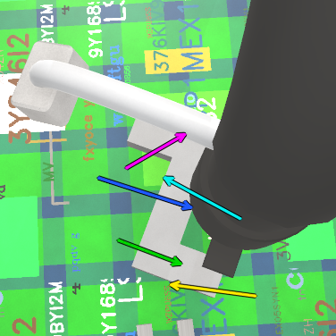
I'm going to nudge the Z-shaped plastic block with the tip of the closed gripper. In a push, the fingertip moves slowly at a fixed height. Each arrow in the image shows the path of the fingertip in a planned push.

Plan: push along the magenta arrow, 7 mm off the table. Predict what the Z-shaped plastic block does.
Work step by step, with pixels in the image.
The push goes from [126, 168] to [184, 134].
In the image, it goes mostly right.
The center of mass is at [175, 201].
The push's line passes above the center of mass.
Pushing right, above the center of mass, turns it clockwise.
Answer: It slides, and turns clockwise by about 25° (seen from above).
